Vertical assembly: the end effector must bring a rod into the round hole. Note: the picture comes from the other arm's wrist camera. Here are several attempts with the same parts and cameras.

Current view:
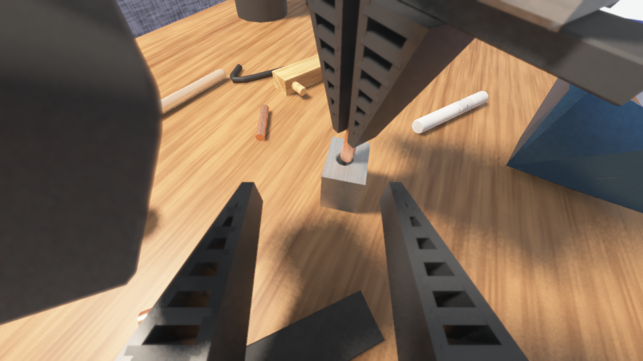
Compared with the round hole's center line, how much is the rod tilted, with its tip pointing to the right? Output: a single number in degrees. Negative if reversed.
-3
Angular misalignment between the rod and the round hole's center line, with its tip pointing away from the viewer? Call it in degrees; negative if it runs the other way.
1
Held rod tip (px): [346, 157]
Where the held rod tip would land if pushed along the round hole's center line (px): [346, 158]
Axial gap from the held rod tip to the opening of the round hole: 1 mm

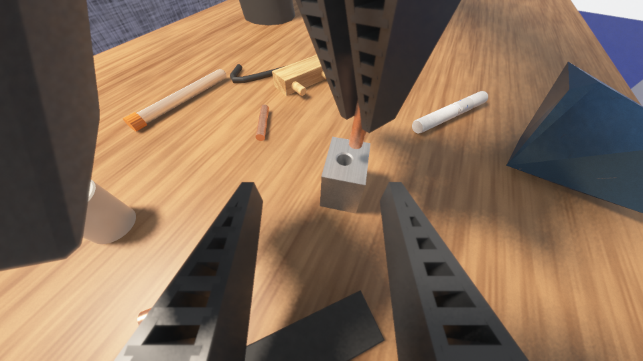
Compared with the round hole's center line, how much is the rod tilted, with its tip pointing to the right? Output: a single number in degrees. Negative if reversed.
-1
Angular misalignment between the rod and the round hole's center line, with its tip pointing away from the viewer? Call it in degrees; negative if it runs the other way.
3
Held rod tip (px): [355, 143]
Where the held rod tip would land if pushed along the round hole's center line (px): [352, 158]
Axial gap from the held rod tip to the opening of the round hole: 12 mm

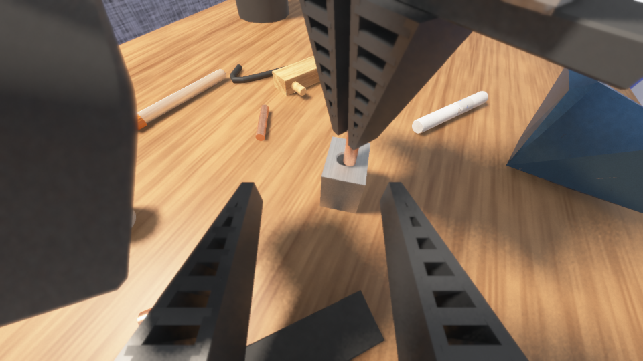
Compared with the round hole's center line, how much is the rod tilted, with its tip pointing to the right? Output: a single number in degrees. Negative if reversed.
1
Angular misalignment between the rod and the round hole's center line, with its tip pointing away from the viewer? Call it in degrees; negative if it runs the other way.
-3
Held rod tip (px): [349, 161]
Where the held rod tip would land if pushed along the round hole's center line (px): [349, 162]
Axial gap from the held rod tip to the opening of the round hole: 1 mm

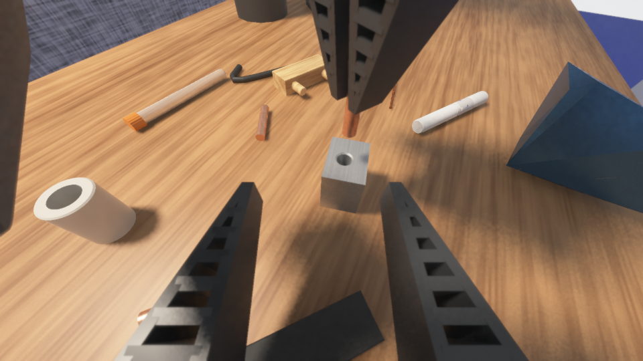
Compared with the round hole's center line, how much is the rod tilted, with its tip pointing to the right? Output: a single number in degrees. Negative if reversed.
0
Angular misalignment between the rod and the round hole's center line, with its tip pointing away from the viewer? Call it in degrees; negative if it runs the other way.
0
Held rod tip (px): [349, 132]
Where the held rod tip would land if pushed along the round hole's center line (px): [344, 158]
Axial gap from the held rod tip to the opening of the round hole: 20 mm

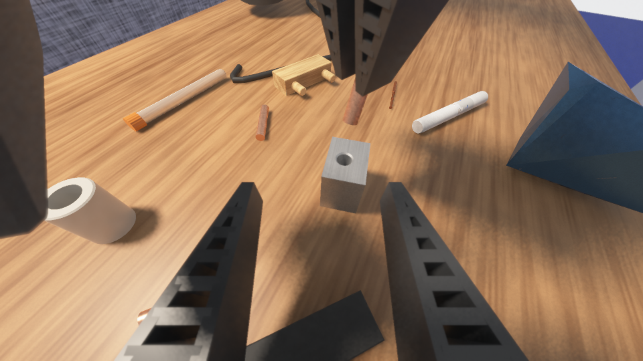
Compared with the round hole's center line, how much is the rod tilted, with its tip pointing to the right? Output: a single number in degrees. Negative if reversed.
-8
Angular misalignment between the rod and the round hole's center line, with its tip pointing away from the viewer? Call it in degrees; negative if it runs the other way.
-18
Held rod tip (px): [350, 121]
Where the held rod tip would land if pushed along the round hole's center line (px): [343, 161]
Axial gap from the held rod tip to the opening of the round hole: 28 mm

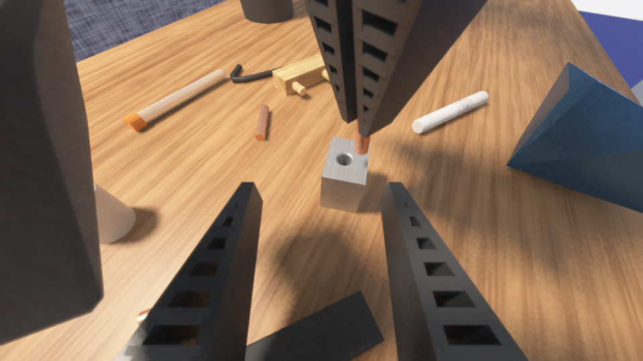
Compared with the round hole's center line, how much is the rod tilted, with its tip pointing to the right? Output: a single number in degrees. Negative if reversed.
5
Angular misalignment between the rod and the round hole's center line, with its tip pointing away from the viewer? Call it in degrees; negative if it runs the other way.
3
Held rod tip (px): [361, 149]
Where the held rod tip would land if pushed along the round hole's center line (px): [357, 164]
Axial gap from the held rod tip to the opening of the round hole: 12 mm

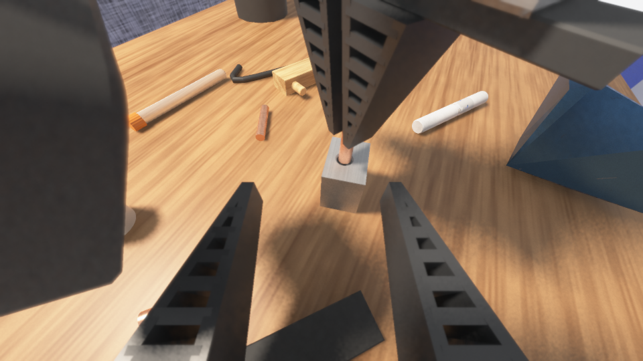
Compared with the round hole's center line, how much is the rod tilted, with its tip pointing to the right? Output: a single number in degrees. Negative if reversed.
0
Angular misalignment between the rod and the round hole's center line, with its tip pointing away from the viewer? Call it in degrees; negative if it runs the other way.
0
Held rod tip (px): [344, 159]
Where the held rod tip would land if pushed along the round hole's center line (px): [344, 159]
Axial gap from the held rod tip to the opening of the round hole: 0 mm

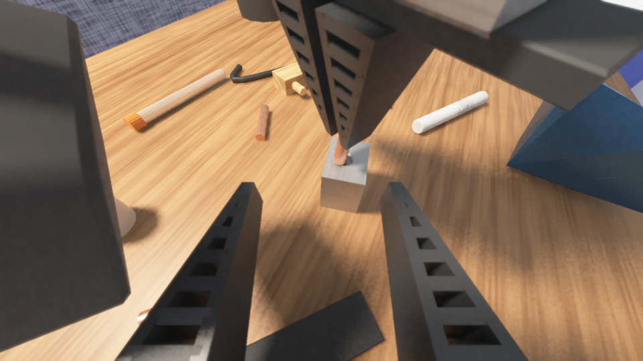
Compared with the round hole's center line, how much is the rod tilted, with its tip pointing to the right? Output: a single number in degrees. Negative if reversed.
-5
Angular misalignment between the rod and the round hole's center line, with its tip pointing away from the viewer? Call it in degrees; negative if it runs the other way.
-5
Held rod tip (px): [339, 160]
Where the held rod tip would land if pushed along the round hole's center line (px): [339, 161]
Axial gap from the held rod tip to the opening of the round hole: 1 mm
